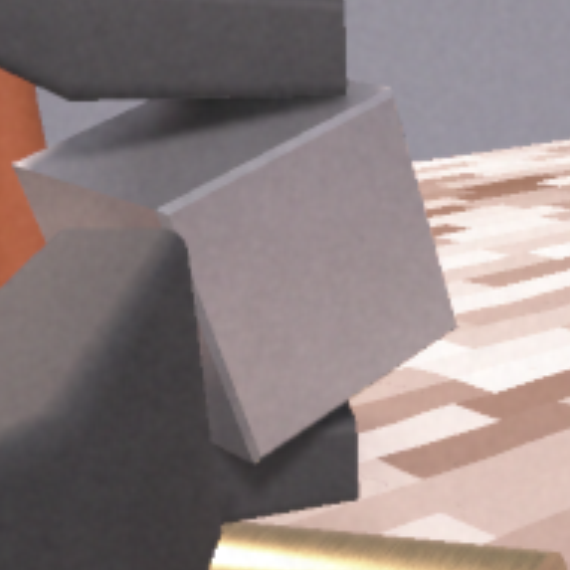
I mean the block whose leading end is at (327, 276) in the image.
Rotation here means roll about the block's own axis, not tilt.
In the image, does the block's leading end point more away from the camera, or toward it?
toward

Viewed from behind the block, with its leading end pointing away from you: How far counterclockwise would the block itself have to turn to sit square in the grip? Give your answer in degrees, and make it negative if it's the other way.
18

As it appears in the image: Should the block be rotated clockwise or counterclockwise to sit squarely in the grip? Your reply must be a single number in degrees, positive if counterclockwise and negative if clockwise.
-18
